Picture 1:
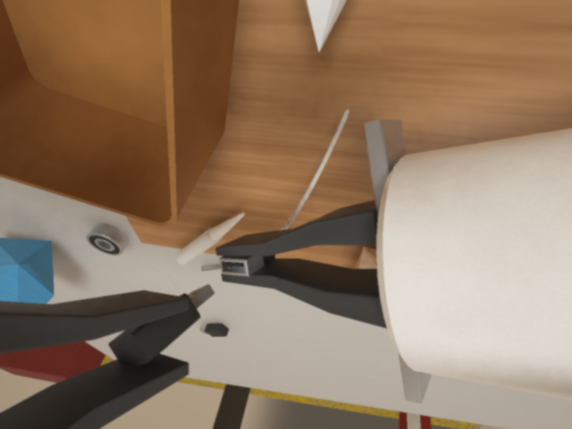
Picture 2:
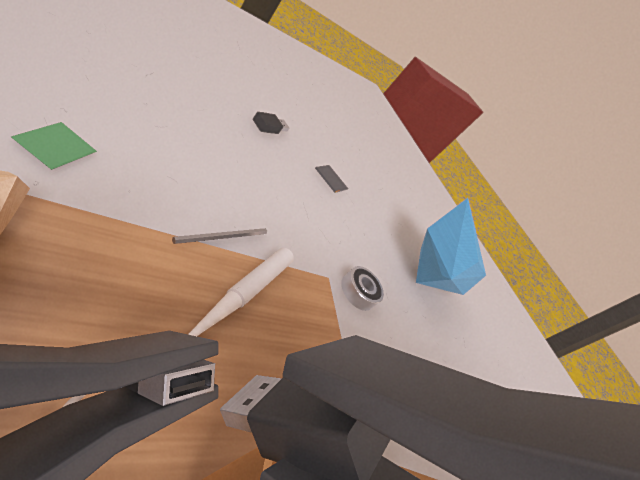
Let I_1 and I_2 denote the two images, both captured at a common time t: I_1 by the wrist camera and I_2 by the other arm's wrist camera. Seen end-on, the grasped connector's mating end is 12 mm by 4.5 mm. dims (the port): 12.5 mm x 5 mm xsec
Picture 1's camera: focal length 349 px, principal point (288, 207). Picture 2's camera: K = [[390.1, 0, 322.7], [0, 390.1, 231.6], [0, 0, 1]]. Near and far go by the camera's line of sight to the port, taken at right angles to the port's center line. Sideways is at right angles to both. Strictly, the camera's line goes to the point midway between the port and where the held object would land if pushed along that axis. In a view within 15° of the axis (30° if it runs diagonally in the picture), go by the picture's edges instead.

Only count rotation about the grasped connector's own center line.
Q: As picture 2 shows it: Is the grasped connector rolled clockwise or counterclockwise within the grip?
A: counterclockwise
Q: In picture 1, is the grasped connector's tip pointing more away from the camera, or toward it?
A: away
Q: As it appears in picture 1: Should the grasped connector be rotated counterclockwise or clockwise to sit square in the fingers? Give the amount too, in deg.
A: clockwise, 24°
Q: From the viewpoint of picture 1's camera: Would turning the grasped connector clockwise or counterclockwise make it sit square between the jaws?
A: clockwise
